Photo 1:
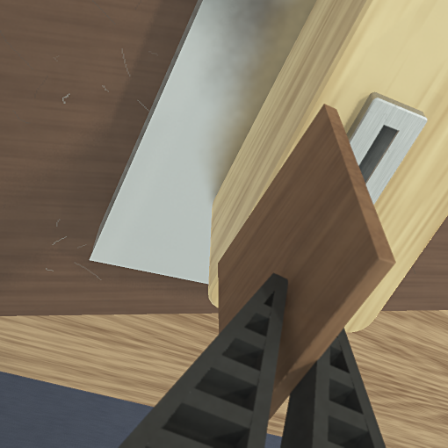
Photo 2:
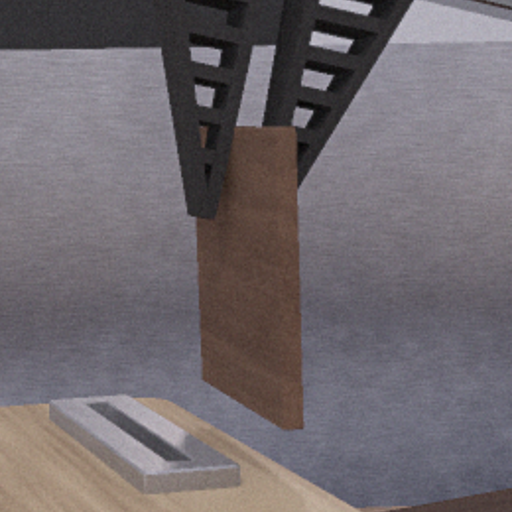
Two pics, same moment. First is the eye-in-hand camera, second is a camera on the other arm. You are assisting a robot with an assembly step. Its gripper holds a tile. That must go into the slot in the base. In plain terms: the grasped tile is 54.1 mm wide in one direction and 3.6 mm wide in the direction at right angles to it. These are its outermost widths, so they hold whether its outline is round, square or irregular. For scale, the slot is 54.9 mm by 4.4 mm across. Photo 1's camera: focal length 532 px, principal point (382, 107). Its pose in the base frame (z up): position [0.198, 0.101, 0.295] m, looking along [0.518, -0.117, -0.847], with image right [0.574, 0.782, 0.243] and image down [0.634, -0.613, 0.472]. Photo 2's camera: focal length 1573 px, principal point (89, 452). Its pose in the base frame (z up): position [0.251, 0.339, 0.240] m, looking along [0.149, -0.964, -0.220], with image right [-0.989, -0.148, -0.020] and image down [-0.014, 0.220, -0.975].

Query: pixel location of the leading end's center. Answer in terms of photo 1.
(274, 189)

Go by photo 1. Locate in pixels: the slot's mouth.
(342, 207)

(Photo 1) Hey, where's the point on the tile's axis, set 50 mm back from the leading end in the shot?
(301, 367)

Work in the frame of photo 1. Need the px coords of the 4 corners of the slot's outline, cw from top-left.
(384, 125), (398, 131), (305, 280), (291, 277)

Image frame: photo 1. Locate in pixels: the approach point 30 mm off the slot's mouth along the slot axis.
(365, 290)

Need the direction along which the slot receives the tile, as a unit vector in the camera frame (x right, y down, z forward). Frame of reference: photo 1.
[-0.24, -0.47, 0.85]

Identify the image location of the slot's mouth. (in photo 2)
(134, 428)

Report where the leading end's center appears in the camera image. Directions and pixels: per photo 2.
(248, 402)

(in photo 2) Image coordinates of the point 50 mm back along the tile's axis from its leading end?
(239, 128)

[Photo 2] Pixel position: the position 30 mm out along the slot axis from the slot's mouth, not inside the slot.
(132, 265)

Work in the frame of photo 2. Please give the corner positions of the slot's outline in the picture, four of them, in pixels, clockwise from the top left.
(85, 403), (106, 401), (193, 459), (168, 461)

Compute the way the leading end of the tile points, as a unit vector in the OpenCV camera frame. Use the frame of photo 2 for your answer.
[0.06, 0.98, 0.21]

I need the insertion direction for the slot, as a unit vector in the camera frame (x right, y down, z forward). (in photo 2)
[0.02, 0.98, 0.22]

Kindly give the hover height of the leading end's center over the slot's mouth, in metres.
0.0037 m

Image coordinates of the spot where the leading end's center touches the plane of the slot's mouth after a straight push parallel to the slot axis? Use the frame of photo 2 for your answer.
(248, 422)

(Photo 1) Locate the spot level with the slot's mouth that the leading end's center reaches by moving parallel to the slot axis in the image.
(273, 180)

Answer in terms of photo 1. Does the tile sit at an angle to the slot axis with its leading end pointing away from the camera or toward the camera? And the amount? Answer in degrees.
Toward, 2°

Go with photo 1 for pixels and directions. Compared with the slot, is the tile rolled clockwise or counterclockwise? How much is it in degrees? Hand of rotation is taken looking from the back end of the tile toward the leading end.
Clockwise, 4°

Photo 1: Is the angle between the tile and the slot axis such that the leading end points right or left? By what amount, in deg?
Left, 1°

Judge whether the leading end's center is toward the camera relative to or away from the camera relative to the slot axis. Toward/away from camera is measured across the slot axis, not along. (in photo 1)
Toward

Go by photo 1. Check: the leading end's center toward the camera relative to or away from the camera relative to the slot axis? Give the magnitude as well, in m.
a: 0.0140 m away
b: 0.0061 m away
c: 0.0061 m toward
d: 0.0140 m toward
d

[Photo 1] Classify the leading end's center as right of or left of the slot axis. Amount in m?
Left, 0.0164 m

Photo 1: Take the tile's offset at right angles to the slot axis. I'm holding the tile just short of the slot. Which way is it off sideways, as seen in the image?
Left.
